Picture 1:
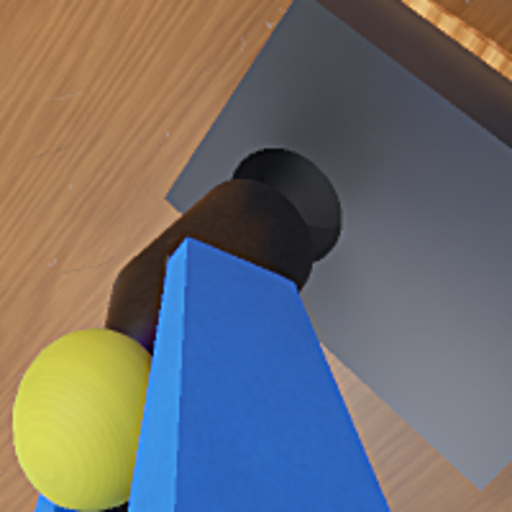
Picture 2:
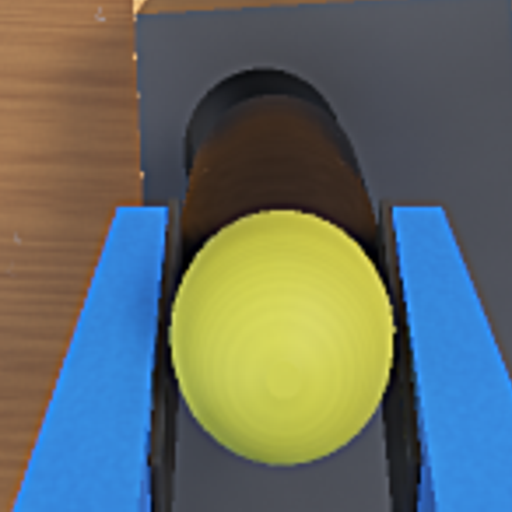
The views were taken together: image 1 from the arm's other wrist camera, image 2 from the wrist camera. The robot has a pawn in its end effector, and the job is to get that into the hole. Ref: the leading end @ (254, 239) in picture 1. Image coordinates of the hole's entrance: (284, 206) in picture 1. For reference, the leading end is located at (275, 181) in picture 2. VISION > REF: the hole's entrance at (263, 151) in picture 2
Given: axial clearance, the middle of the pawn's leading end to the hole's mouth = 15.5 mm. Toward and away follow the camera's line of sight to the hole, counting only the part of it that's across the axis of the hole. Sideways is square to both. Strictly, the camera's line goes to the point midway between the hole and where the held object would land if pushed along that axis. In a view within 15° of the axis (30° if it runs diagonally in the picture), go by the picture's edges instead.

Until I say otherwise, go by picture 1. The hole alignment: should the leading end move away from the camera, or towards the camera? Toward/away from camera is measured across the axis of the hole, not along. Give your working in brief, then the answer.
Picture 1: leading end at (254, 239), hole at (284, 206)
Picture 2: leading end at (275, 181), hole at (263, 151)
Let g be the gap along the axis, d the offset away from picture 1's camera, and s the offset to the right in picture 1
s ≈ 0.0 mm
In picture 1 it looks 7.3 mm out along the axis: 0.55 g + 0.84 d = 7.3
In picture 2 it looks 1.5 mm across the axis (right is positive): -1.0 d - 0.04 s = 1.5
Solving: g = 15.6 mm, d = -1.5 mm
Final answer: Away
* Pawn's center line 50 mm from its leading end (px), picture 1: (83, 426)
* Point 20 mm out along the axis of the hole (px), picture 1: (238, 257)
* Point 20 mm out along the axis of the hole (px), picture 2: (264, 191)
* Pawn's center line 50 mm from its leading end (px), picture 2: (282, 341)
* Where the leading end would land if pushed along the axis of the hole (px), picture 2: (274, 151)
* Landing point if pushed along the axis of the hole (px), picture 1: (288, 201)
